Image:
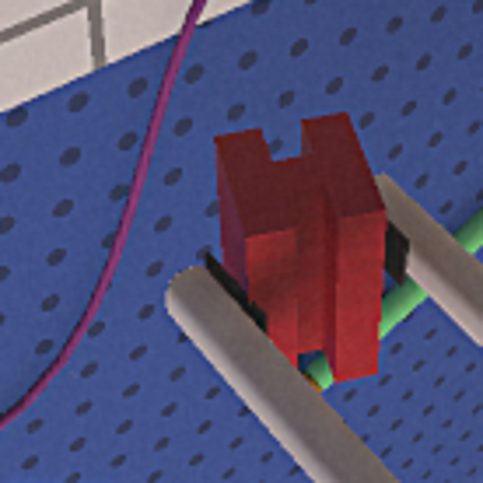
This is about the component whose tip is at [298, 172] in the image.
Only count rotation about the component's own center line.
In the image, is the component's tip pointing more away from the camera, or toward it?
Toward
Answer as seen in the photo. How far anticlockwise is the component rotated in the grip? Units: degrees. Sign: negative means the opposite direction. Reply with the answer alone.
-21
